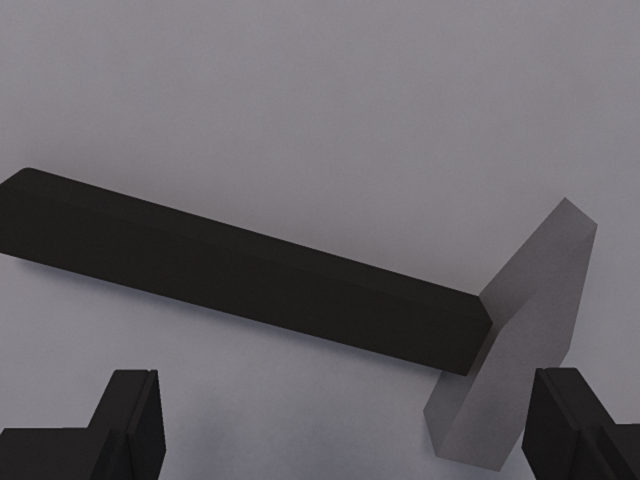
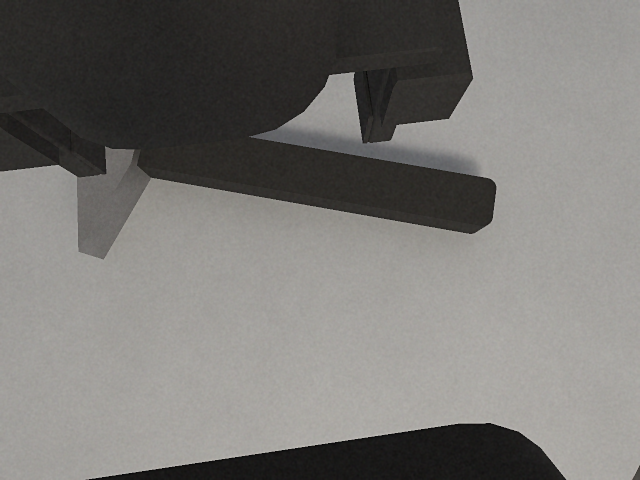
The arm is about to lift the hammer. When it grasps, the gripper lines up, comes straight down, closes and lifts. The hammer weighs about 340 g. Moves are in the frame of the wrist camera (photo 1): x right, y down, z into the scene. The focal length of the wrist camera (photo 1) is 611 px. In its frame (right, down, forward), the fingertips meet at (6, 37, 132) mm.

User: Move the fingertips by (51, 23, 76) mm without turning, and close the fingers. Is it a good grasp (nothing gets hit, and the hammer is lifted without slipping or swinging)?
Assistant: Yes

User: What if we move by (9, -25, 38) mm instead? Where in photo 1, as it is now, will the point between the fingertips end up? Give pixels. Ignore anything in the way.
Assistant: (371, 282)

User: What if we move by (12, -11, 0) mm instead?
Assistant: (404, 358)

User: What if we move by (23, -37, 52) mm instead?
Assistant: (415, 238)

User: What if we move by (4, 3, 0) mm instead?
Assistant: (365, 423)

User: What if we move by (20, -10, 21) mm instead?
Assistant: (422, 345)

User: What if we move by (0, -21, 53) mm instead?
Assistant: (339, 290)

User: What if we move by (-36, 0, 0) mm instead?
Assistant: (178, 409)
